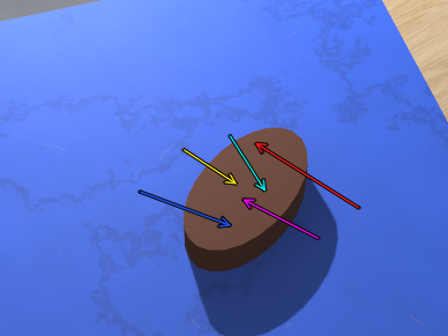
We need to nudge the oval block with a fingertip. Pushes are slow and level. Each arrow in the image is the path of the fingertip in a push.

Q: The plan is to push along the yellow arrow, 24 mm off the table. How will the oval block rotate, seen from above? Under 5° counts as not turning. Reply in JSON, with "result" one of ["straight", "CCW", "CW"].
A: {"result": "straight"}
